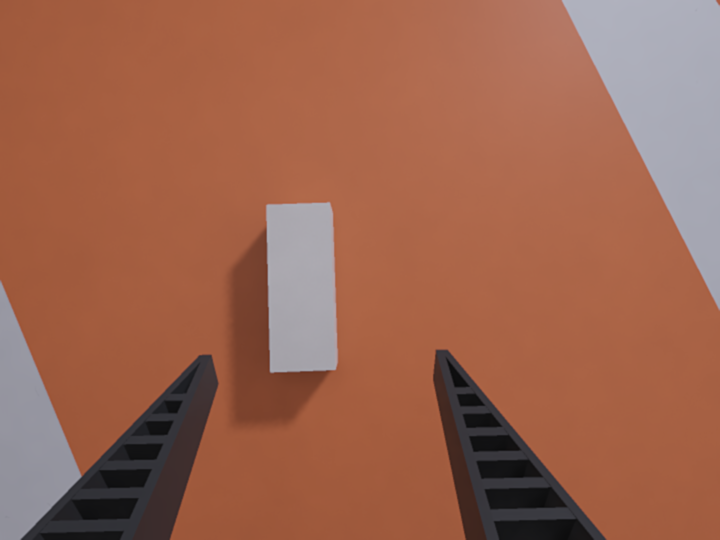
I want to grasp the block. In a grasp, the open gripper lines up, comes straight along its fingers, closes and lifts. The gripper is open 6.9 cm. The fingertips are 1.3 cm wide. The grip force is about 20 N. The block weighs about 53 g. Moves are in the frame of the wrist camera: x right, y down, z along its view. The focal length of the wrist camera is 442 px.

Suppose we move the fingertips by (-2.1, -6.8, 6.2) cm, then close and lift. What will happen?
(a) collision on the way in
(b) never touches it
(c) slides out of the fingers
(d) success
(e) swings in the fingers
b

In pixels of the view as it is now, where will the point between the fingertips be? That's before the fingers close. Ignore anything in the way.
(290, 187)

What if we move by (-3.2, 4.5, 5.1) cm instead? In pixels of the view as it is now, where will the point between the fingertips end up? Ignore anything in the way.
(261, 445)

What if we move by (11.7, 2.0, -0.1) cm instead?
(697, 432)

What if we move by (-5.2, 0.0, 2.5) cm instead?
(190, 352)

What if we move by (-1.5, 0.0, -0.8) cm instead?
(273, 372)

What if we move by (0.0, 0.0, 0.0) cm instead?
(323, 367)

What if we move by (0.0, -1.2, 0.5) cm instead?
(326, 327)

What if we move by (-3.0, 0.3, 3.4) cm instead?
(255, 355)
